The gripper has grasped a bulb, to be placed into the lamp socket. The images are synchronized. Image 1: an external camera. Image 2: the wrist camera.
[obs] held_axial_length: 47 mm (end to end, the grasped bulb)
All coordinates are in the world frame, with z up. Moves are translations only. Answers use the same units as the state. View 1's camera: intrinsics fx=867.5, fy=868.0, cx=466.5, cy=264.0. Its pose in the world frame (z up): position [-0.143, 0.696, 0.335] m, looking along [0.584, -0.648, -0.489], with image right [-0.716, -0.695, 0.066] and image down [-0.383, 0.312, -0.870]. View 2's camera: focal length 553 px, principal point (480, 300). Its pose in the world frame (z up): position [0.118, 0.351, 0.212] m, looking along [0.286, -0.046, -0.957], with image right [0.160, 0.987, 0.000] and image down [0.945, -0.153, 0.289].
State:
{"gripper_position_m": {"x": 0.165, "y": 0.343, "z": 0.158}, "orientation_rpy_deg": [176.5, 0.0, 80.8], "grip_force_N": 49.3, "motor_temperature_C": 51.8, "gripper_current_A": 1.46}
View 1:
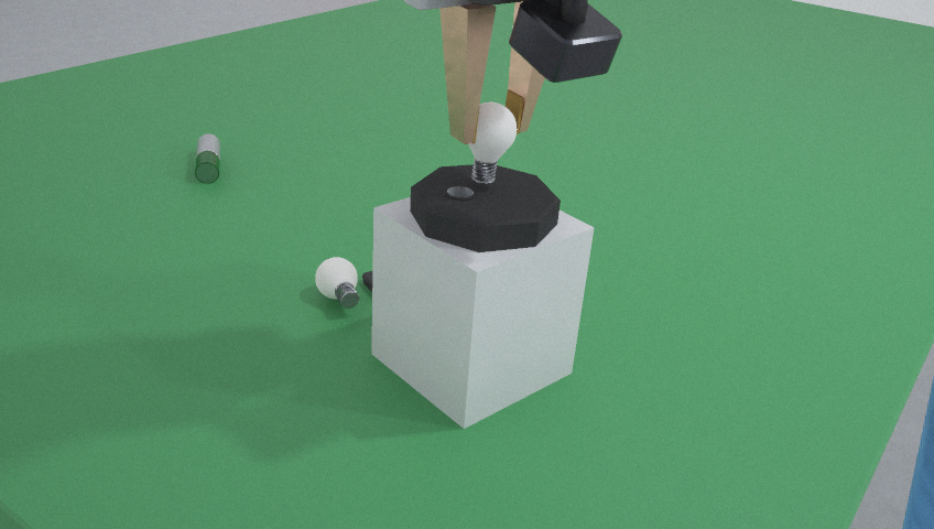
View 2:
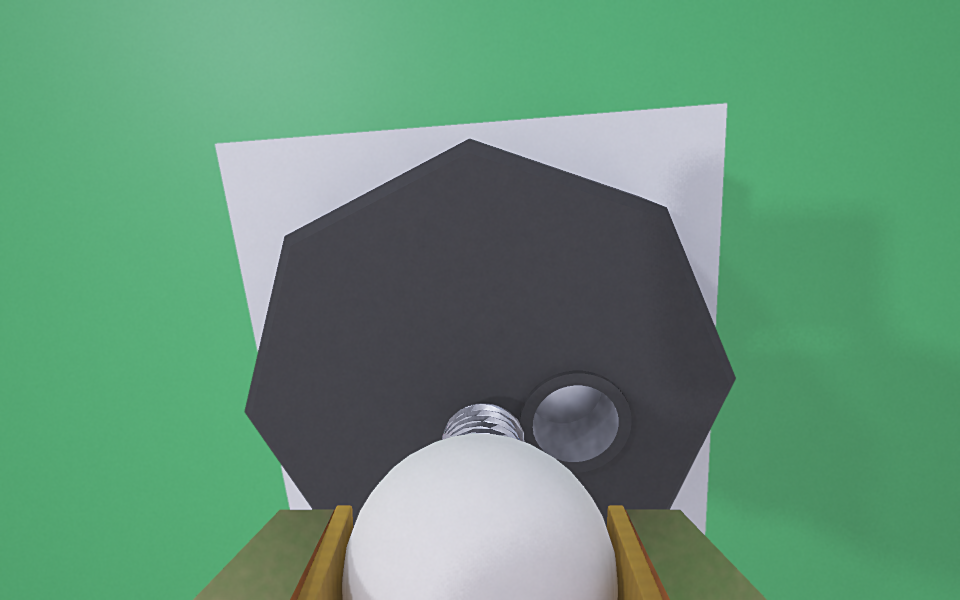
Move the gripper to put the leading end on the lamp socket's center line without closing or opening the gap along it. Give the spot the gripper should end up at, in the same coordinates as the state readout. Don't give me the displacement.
{"x": 0.167, "y": 0.359, "z": 0.158}
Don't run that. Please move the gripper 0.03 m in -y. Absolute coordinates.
{"x": 0.165, "y": 0.313, "z": 0.158}
